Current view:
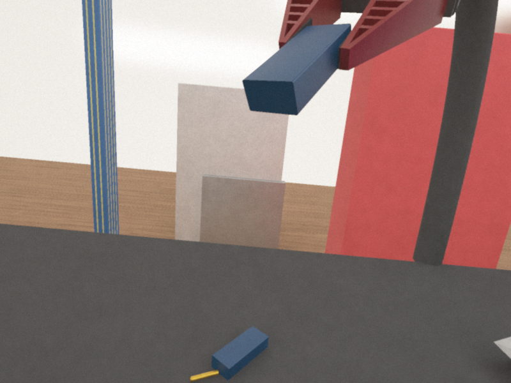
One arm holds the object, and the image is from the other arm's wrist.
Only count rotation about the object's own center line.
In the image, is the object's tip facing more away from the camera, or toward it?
Toward
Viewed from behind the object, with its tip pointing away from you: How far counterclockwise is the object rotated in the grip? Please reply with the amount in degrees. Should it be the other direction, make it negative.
-7
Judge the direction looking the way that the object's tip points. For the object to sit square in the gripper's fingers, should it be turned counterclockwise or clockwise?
Counterclockwise
